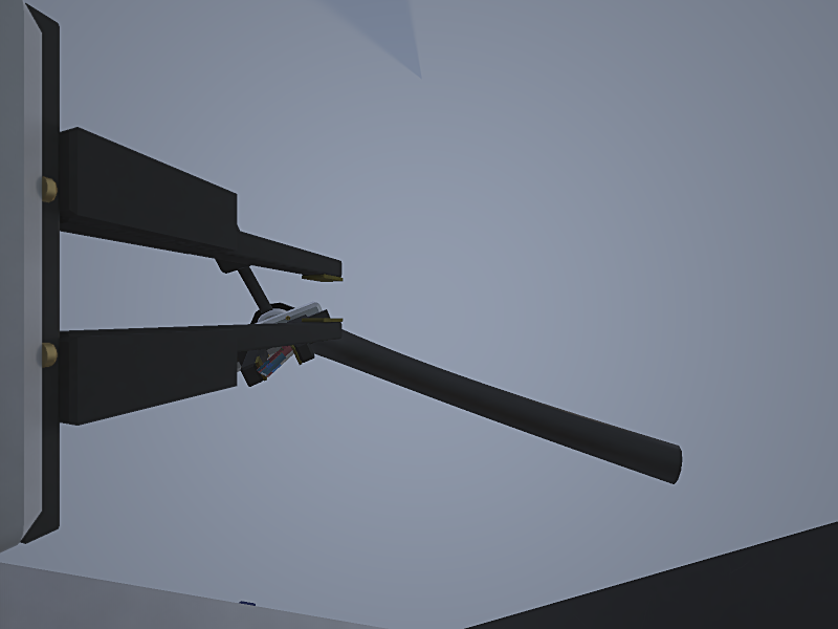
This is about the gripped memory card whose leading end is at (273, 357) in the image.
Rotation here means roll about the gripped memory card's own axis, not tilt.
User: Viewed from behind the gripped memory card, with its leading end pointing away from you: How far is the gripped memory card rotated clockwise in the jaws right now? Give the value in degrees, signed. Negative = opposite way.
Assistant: +20.6
